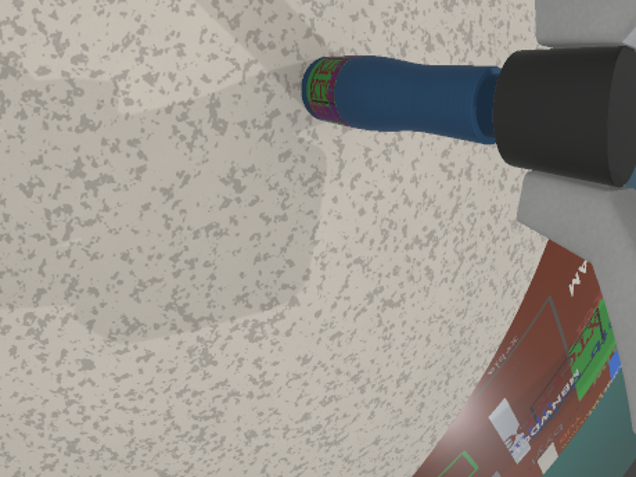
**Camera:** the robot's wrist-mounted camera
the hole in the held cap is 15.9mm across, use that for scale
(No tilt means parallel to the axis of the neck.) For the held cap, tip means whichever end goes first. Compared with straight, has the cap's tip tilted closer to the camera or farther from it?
Closer to the camera.
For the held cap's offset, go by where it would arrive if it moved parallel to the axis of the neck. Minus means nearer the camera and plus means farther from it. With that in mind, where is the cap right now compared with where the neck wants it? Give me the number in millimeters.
-0.8 mm
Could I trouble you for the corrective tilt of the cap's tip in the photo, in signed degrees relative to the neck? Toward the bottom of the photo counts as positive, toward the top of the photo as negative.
-2°
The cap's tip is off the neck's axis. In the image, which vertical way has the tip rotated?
Down
